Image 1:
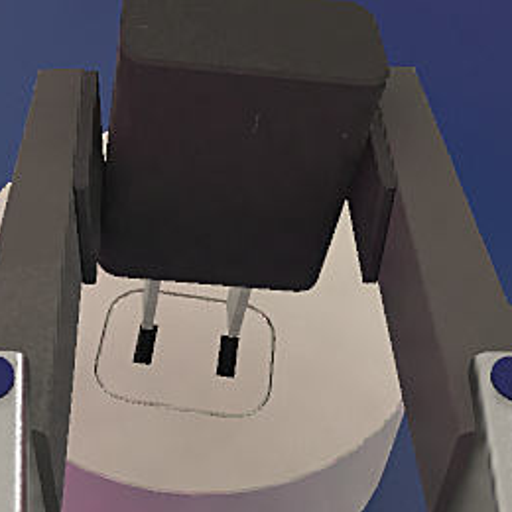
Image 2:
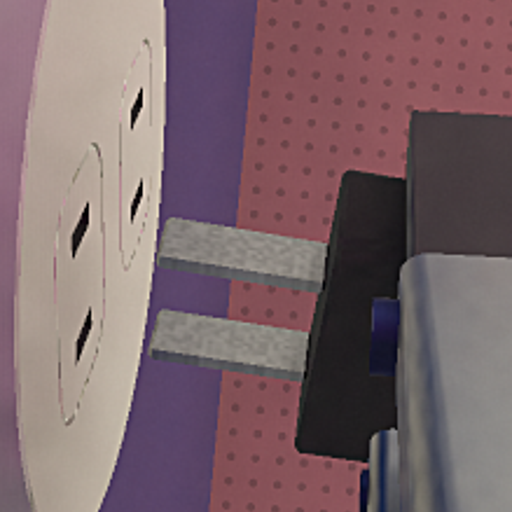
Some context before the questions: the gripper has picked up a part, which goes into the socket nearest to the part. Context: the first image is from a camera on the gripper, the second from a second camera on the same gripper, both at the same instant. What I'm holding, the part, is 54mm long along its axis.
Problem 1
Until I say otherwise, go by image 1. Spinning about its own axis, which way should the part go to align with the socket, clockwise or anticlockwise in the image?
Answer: It should go clockwise.

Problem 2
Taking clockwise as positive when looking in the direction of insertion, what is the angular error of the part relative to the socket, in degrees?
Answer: -9°

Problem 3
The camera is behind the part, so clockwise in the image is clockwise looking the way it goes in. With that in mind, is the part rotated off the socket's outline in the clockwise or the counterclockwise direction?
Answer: It's rotated off in the counterclockwise direction.

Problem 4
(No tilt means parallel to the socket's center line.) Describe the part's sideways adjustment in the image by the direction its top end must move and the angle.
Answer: Left, 5°

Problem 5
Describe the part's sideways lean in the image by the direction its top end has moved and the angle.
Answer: Right, 5°
